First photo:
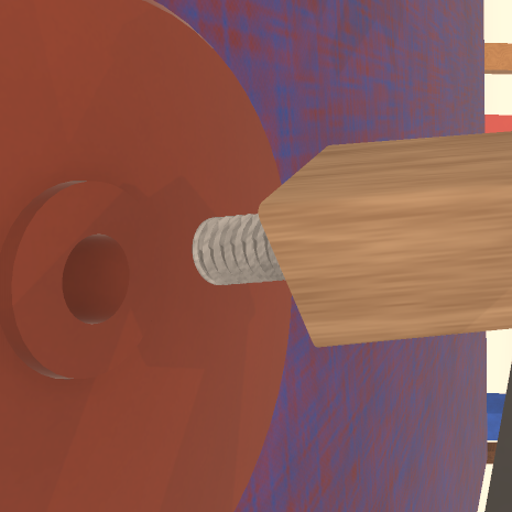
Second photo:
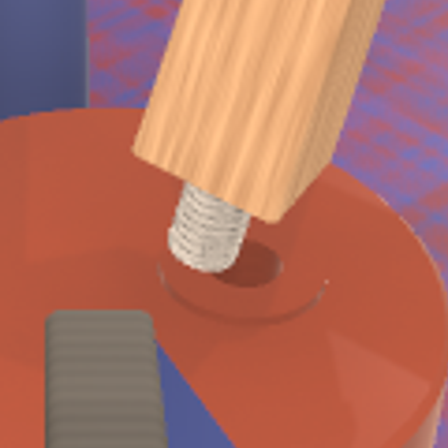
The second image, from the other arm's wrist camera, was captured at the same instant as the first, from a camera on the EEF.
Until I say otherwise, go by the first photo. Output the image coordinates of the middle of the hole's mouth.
(98, 278)
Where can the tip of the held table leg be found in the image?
(216, 251)
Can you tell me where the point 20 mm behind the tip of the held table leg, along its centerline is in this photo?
(348, 239)
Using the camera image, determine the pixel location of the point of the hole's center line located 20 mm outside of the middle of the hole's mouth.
(261, 280)
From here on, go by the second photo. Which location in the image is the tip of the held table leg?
(201, 249)
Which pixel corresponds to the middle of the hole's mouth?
(242, 262)
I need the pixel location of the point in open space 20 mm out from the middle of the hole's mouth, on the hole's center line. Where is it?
(255, 150)
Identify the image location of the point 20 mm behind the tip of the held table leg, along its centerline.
(240, 132)
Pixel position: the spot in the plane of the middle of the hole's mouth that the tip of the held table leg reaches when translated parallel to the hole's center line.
(196, 298)
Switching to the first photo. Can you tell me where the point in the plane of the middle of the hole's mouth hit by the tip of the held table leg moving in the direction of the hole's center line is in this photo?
(153, 250)
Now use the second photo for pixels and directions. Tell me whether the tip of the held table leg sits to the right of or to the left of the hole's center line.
Left
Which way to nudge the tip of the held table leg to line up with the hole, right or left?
Right
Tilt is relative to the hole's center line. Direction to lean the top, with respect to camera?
Toward the camera.
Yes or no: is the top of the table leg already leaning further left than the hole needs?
no
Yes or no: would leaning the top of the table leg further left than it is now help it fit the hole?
yes
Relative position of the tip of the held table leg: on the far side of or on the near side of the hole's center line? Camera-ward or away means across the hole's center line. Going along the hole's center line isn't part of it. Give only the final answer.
Near side
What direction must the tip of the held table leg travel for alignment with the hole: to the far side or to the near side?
Far side
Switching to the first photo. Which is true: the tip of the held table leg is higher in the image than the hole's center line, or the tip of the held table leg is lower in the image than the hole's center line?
Higher
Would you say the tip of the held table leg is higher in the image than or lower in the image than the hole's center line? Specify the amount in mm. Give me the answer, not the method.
4 mm higher
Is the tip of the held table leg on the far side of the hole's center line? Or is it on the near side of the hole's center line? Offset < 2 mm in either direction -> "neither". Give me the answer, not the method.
Far side
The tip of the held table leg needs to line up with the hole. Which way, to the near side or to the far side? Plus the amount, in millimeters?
10 mm to the near side
